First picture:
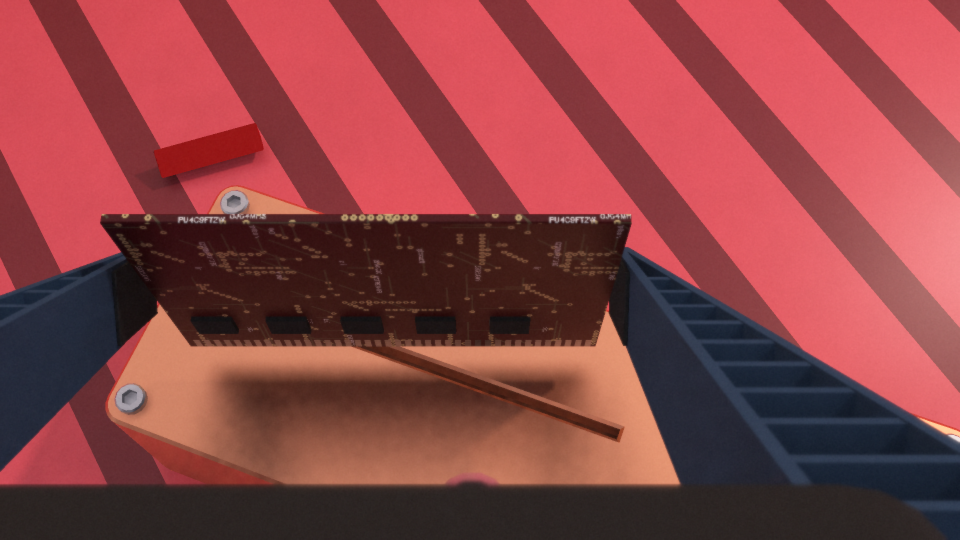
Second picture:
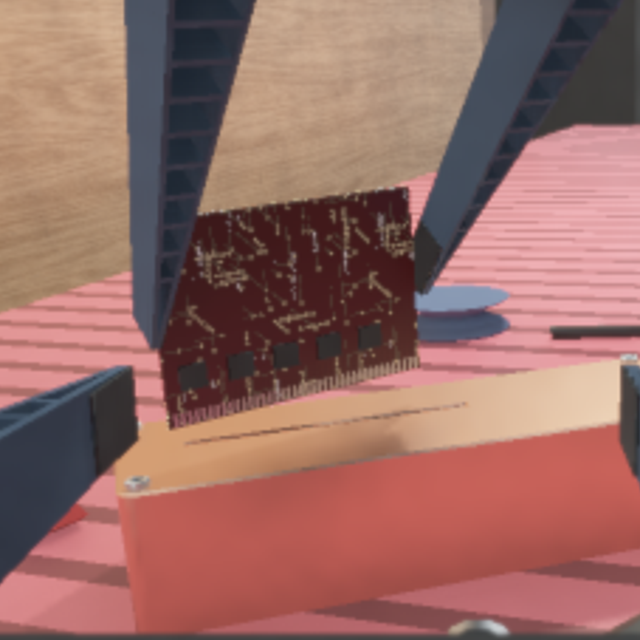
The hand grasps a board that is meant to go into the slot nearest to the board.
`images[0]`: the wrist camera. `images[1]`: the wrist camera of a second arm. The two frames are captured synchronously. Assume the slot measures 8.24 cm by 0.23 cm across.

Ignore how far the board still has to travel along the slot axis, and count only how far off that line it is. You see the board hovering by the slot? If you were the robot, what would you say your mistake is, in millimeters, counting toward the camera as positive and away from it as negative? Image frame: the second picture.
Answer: +2.1 mm
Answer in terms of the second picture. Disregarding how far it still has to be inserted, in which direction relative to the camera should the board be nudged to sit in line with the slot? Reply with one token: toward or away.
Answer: away
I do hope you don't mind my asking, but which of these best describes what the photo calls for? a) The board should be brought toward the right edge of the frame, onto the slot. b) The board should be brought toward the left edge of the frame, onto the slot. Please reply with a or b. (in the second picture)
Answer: a
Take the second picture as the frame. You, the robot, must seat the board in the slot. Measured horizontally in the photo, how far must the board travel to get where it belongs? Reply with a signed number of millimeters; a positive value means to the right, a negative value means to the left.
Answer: +7.2 mm
